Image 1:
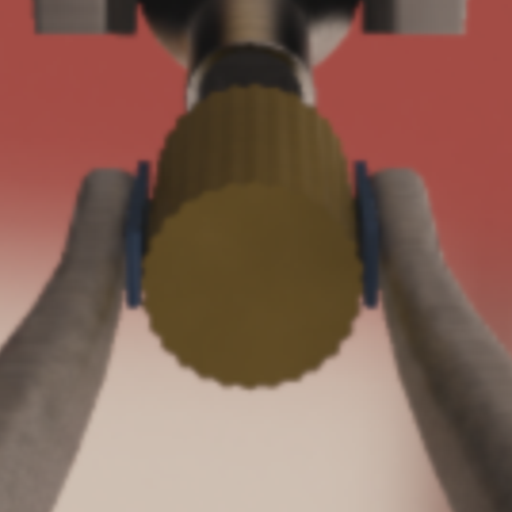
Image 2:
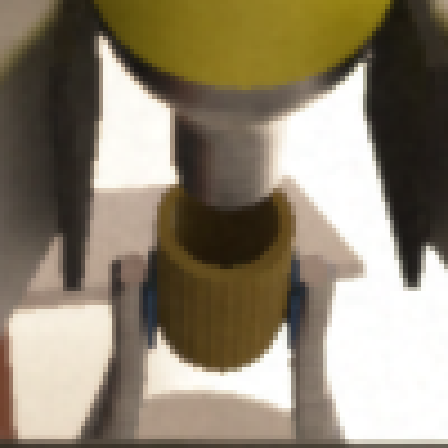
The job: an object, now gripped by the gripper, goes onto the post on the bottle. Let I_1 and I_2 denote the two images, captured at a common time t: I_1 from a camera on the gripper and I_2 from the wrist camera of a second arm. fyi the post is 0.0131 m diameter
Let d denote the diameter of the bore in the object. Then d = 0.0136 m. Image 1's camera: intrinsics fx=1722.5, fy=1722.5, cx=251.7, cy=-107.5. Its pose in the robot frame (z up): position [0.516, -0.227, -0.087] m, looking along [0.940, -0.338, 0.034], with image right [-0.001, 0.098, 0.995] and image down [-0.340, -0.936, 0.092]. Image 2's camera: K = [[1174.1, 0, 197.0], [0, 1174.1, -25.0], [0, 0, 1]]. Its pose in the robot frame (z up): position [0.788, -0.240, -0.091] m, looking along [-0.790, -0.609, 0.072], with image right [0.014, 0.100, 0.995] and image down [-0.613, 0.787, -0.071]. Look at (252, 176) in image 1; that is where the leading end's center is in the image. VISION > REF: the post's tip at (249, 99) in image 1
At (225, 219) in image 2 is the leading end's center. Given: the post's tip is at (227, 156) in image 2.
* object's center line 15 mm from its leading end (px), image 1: (252, 244)
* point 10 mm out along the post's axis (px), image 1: (250, 148)
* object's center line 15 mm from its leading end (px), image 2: (221, 283)
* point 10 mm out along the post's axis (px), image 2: (225, 197)
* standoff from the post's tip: 15.7 mm
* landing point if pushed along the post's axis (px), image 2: (229, 157)
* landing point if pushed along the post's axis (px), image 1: (251, 98)
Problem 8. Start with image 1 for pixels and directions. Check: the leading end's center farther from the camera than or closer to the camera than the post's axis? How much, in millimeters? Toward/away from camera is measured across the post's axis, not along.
0.2 mm closer
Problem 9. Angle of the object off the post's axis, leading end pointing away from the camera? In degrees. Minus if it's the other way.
+8
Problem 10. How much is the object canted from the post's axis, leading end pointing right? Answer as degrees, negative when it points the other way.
0
